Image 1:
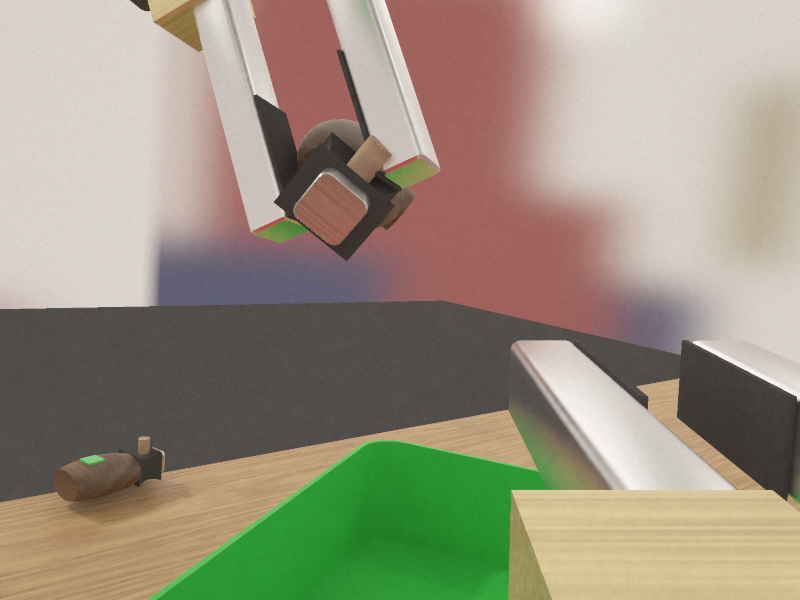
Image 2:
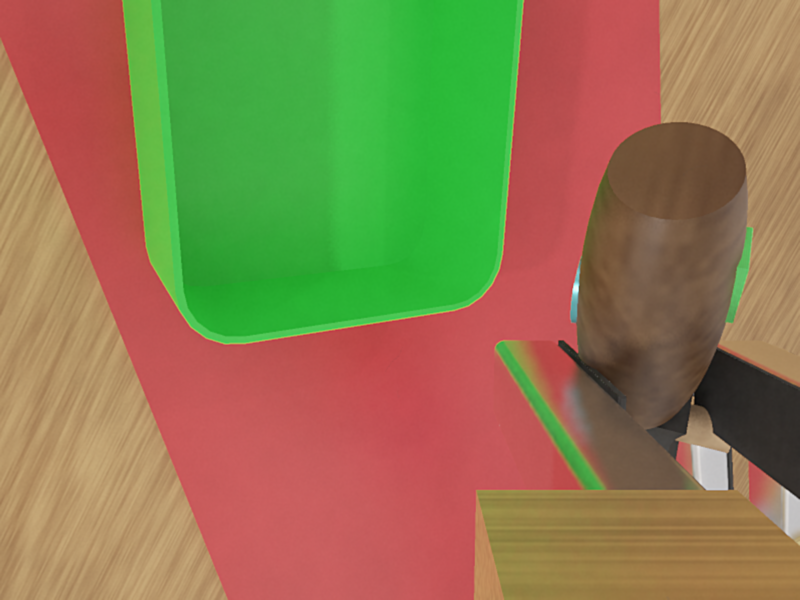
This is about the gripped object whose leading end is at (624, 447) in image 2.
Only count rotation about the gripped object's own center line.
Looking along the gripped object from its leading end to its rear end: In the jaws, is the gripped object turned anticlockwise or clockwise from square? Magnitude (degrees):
24° anticlockwise

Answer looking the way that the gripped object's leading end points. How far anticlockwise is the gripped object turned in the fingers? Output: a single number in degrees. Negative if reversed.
-24
